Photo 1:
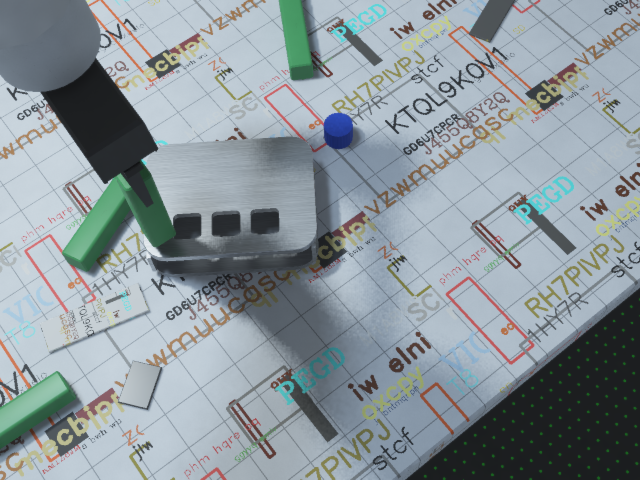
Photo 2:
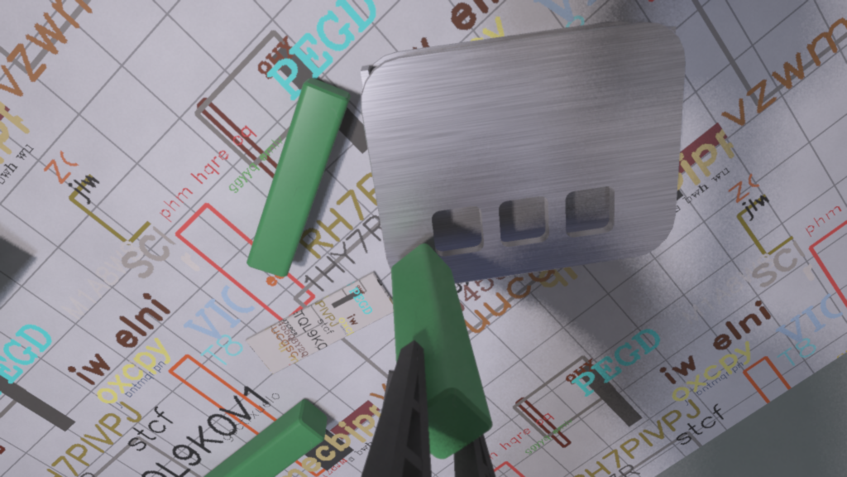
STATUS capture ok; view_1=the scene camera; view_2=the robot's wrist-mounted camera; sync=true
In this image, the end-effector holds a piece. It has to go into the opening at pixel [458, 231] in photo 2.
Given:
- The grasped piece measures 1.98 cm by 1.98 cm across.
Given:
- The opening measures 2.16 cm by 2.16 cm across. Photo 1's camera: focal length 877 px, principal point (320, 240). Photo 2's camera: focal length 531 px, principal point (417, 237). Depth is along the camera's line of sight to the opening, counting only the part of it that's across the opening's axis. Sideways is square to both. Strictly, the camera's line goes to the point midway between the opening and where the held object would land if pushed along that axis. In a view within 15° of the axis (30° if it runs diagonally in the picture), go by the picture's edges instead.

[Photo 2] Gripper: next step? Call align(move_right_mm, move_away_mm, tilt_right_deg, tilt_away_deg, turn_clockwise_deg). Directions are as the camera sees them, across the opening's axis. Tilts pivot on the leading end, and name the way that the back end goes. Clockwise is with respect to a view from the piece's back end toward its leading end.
align(19.3, -7.7, 0, -2, 32)
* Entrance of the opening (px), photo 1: (187, 226)
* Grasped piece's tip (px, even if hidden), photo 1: (159, 232)
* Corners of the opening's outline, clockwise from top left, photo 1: (173, 214), (201, 212), (201, 238), (172, 239)
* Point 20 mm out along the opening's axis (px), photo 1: (182, 213)
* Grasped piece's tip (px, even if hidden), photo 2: (421, 269)
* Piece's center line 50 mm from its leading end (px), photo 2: (432, 341)
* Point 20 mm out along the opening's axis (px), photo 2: (465, 250)
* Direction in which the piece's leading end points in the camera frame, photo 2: [-0.07, -0.42, 0.90]
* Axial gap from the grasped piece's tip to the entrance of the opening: 11.4 mm
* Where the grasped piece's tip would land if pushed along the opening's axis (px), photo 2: (419, 258)
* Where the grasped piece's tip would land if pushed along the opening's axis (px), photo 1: (162, 239)
